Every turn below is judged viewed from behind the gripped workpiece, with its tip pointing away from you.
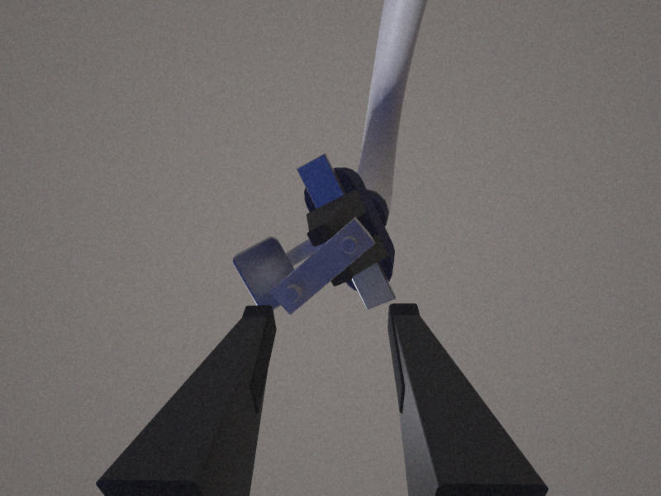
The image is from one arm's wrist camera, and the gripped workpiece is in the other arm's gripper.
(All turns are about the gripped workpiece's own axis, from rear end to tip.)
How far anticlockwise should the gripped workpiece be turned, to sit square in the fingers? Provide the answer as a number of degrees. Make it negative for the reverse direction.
15
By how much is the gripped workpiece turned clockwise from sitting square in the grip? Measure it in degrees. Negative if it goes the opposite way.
15
